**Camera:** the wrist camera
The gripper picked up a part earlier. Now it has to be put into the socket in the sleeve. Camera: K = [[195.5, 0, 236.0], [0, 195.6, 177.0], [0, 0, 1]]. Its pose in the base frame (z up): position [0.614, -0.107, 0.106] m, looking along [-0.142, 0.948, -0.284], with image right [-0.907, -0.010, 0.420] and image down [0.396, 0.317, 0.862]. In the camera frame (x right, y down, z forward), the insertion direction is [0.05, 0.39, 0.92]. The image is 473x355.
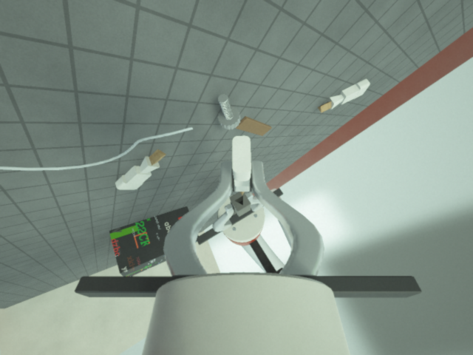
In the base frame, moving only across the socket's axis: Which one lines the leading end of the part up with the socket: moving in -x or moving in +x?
+x

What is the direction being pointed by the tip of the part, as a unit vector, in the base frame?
[-0.01, 1.00, 0.07]

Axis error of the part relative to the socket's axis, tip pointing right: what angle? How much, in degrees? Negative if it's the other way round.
-1

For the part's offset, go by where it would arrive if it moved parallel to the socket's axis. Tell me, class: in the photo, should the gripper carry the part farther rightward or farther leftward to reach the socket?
It should carry it farther leftward.

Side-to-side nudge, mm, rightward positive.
-2.8 mm

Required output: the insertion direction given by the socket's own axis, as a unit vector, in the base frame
[-0.03, 1.00, 0.09]

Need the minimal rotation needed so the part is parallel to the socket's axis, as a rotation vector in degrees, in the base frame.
[1, 0, 1]

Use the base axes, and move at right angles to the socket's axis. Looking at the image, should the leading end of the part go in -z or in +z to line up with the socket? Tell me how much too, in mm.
+z, 0.1 mm

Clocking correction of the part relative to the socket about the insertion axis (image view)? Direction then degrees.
CCW 30 deg

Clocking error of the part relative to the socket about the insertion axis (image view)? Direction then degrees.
CW 30 deg

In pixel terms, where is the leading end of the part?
(242, 189)

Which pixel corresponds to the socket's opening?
(240, 200)

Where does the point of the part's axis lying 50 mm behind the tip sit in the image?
(241, 162)

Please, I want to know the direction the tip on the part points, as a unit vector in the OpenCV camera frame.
[0.03, 0.37, 0.93]

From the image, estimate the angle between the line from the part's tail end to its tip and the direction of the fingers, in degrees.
71°

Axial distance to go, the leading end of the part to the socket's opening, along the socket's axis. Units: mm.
Can't tell exactly at this size: roughly 19 to 39 mm. A closer look would settle it.

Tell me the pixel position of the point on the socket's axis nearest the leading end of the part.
(238, 191)

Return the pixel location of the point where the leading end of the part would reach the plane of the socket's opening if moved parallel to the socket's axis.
(242, 199)

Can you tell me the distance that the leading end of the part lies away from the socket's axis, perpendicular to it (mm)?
3.1 mm
